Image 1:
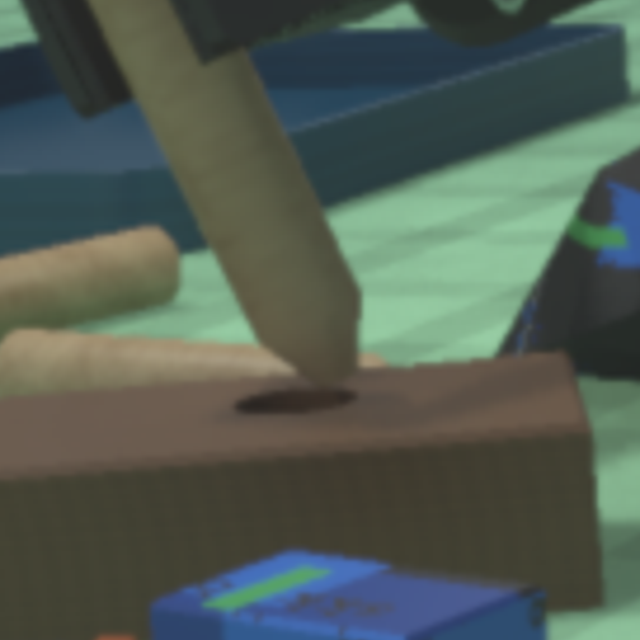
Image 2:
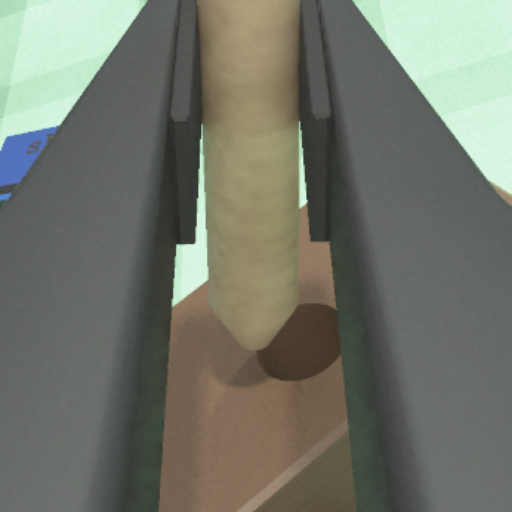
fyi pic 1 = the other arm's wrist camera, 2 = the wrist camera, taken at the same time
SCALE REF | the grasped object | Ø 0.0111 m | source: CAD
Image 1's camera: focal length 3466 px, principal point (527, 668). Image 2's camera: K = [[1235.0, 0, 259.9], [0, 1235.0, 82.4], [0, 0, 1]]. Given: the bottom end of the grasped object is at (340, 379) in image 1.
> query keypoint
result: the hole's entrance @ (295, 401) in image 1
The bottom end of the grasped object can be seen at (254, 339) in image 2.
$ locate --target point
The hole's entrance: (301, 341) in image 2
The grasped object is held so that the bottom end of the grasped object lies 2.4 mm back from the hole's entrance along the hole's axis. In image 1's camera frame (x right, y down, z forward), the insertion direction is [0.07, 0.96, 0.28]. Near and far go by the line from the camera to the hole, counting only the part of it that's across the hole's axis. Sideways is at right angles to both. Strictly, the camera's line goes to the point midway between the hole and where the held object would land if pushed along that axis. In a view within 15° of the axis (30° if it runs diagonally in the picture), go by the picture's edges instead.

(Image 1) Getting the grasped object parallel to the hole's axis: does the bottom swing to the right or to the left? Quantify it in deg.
21° left

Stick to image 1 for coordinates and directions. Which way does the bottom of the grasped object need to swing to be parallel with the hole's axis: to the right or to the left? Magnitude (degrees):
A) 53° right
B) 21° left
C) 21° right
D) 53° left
B

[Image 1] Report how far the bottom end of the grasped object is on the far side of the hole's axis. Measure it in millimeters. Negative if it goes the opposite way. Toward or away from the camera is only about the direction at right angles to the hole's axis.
-3.2

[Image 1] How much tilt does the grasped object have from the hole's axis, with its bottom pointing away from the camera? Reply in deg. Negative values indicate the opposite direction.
-4

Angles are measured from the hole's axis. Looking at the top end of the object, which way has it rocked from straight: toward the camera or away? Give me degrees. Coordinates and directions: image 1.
Away from the camera, 4°

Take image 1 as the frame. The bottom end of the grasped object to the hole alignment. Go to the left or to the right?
left

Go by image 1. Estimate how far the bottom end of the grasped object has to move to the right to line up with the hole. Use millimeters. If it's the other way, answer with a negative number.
-4.4
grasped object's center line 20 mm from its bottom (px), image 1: (246, 188)
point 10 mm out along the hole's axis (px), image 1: (286, 298)
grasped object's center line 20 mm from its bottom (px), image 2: (252, 207)
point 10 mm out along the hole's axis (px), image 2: (274, 289)
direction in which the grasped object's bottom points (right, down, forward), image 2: [0.01, 0.87, 0.49]
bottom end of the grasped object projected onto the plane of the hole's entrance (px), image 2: (261, 351)
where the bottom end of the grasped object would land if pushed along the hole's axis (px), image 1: (342, 403)

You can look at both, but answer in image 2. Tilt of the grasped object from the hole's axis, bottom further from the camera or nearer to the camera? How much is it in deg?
1° nearer

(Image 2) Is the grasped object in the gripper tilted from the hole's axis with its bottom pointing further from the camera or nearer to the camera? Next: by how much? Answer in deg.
1° nearer
